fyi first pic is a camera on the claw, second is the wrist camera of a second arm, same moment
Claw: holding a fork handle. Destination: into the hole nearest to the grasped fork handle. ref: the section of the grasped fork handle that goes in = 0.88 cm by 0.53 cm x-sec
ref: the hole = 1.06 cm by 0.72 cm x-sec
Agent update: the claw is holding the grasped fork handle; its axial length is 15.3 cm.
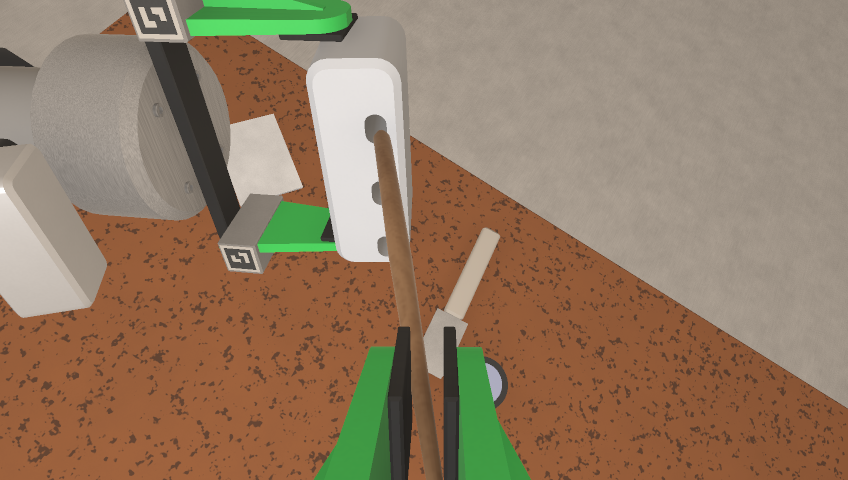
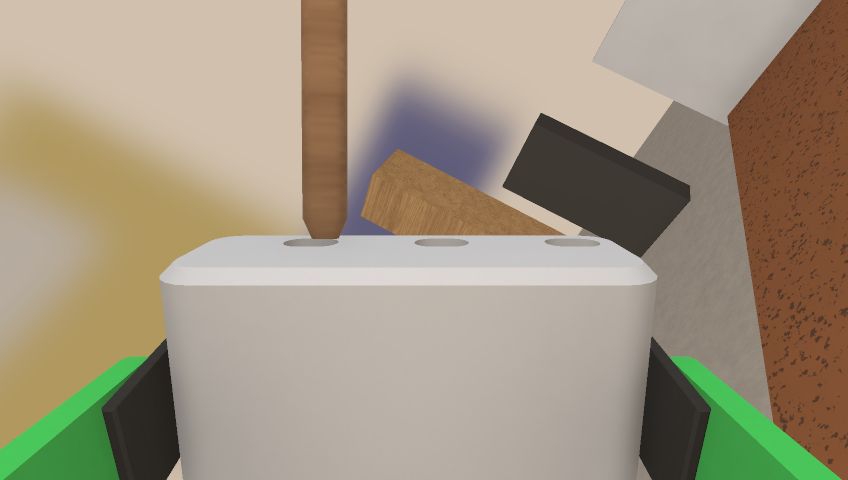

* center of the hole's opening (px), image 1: (375, 129)
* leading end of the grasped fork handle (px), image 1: (381, 136)
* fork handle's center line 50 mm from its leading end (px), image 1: (397, 237)
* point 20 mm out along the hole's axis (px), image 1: (370, 163)
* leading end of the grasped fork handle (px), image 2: (325, 238)
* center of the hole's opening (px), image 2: (310, 242)
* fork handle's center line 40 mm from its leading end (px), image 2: (324, 32)
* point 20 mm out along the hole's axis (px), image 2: (305, 138)
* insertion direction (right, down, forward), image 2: [0.00, 0.98, 0.22]
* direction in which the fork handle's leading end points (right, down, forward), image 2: [-0.01, 1.00, 0.07]
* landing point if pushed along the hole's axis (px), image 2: (325, 240)
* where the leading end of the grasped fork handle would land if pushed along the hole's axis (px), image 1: (382, 136)

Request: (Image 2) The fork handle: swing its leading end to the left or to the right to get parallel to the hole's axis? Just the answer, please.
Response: right

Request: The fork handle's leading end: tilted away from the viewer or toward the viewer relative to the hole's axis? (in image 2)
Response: toward

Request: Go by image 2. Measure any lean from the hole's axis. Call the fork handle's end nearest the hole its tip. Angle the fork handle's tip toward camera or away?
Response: away

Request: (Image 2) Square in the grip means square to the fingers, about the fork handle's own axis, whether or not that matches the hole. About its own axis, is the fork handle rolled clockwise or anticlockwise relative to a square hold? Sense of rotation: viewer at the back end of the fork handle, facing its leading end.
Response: anticlockwise

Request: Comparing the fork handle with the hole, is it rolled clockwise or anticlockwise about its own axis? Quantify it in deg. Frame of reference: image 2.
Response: anticlockwise, 8.4°

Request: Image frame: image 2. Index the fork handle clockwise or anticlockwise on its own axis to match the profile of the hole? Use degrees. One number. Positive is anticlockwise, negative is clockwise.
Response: -8.4

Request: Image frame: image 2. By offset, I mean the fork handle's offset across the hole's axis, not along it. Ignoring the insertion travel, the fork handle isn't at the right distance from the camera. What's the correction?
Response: Bring it closer to the camera.

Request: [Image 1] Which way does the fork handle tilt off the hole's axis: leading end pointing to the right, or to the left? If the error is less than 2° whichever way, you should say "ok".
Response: left

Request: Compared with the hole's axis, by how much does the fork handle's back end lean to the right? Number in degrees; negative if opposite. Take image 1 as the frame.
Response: 8.5
